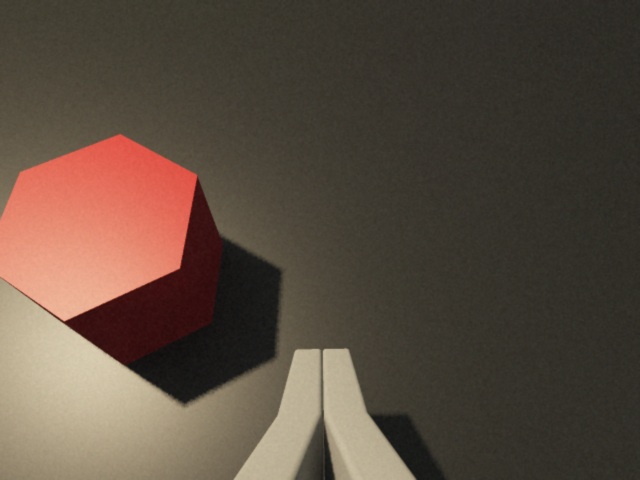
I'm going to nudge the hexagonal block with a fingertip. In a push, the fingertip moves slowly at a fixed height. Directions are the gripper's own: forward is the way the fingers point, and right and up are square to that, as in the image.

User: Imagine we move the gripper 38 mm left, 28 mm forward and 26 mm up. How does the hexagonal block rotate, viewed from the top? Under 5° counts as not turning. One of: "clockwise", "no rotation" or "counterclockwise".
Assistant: counterclockwise
